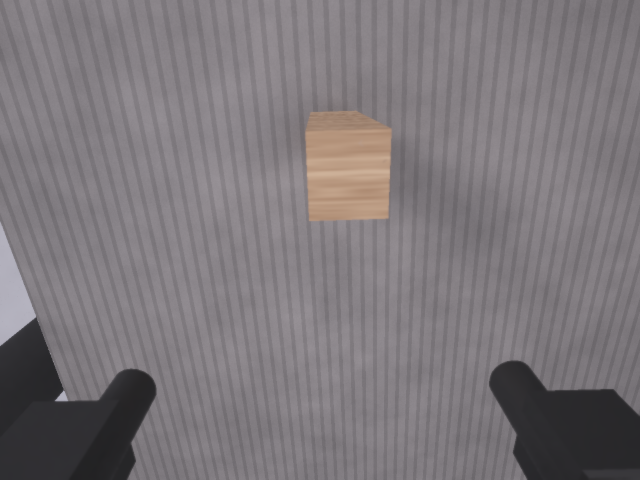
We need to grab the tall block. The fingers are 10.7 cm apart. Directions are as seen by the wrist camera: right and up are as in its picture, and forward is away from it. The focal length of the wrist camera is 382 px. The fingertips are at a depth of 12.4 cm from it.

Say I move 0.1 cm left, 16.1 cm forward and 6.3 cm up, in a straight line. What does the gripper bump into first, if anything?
The tall block
